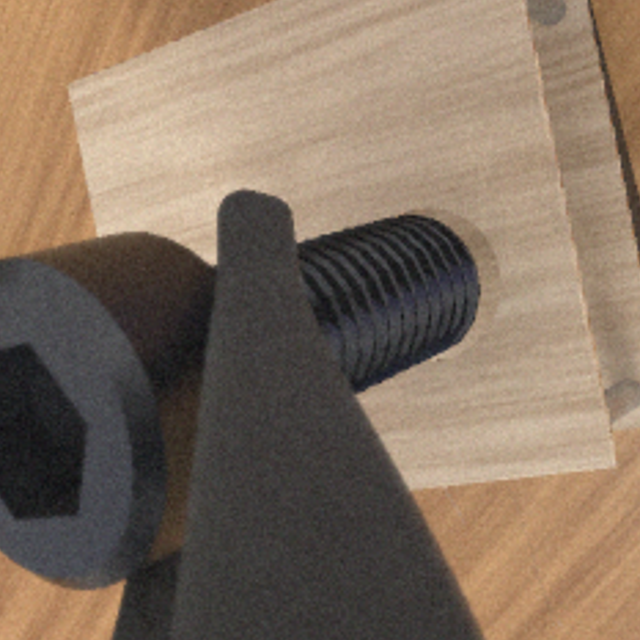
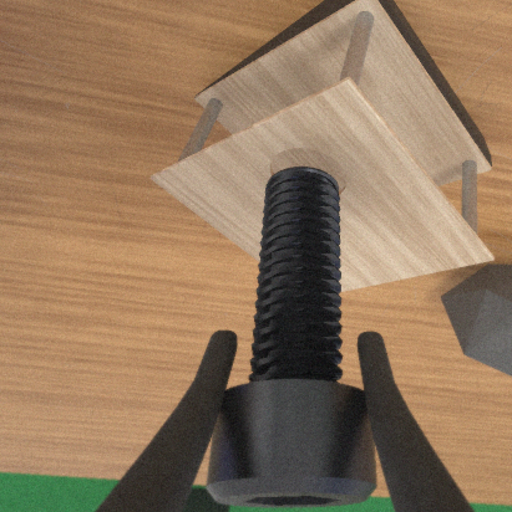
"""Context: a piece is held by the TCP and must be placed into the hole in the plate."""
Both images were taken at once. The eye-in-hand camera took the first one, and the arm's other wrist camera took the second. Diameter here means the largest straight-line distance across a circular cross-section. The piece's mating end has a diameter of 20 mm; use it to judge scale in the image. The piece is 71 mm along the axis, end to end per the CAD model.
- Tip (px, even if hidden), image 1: (417, 284)
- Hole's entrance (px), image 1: (426, 284)
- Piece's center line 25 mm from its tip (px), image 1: (313, 323)
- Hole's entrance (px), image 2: (308, 176)
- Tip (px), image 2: (302, 187)
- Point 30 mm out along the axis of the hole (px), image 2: (281, 270)
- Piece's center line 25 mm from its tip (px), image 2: (299, 272)
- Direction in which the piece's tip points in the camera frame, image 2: [-0.01, -0.80, 0.60]
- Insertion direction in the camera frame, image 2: [0.17, -0.75, 0.64]
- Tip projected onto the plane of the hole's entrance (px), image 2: (306, 175)
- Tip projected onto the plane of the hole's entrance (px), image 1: (429, 282)
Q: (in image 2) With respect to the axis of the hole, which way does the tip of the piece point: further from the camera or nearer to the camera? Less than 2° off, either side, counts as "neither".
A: neither
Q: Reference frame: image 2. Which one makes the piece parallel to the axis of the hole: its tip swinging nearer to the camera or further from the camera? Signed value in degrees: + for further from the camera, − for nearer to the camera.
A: 1
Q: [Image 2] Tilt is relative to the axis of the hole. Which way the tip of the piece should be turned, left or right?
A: It should be turned to the right.
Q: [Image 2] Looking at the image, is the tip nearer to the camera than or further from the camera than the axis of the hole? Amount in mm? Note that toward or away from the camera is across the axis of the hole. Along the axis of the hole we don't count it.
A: 0.1 mm nearer
